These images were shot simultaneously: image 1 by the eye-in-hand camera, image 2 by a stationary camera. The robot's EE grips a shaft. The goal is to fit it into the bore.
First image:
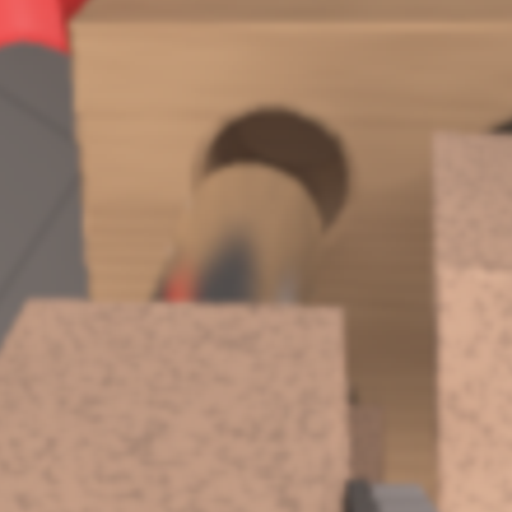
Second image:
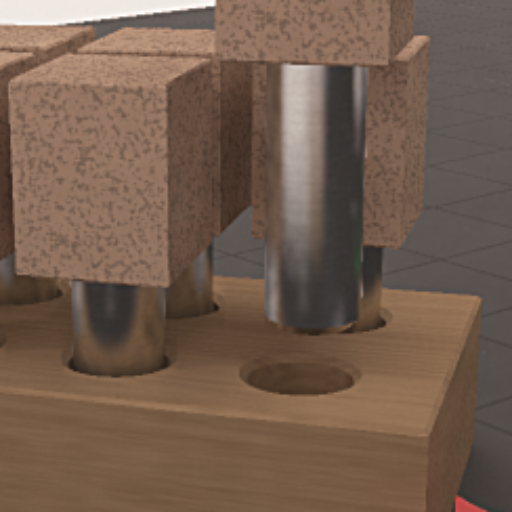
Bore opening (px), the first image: (274,182)
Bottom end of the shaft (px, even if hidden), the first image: (253,223)
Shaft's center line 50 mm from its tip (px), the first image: (192,445)
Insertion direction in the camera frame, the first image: [0.19, -0.25, 0.95]
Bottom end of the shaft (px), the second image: (312,323)
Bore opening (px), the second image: (300,373)
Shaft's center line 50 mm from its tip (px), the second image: (317,47)
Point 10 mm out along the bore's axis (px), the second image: (300,321)
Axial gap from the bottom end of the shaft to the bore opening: 9.3 mm
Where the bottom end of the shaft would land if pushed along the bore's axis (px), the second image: (311,371)
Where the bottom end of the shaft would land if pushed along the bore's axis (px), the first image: (261,194)
